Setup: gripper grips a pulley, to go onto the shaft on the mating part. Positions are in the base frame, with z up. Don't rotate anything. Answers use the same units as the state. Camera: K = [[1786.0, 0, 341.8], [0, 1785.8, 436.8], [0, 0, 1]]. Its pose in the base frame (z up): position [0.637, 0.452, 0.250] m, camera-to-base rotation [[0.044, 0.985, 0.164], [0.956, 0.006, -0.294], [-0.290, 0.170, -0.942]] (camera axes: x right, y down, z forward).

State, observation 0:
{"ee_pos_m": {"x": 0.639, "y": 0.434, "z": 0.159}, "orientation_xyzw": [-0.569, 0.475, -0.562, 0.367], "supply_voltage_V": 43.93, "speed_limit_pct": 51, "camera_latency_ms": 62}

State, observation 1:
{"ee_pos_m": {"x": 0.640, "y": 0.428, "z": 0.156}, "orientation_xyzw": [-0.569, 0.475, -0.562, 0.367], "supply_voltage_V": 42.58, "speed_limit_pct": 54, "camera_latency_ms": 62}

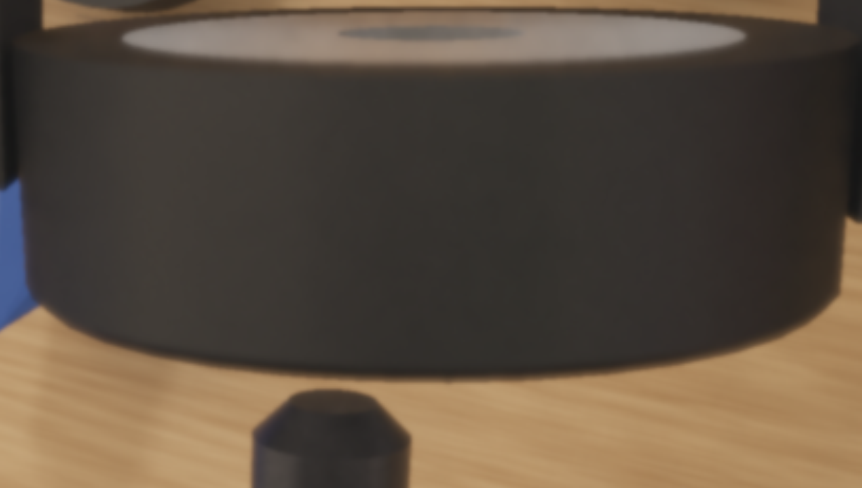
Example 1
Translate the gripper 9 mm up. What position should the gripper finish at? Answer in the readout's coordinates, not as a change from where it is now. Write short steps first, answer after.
Now at {"x": 0.640, "y": 0.428, "z": 0.156}
Move by {"x": 0.000, "y": 0.000, "z": 0.009}
x: 0.640 + 0.000 = 0.640
y: 0.428 + 0.000 = 0.428
z: 0.156 + 0.009 = 0.165
Final answer: {"x": 0.640, "y": 0.428, "z": 0.165}
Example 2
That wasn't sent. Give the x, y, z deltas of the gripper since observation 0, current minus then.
{"x": 0.001, "y": -0.006, "z": -0.003}
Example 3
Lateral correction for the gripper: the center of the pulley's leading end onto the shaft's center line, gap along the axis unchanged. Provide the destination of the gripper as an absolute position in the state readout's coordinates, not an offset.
{"x": 0.639, "y": 0.423, "z": 0.157}
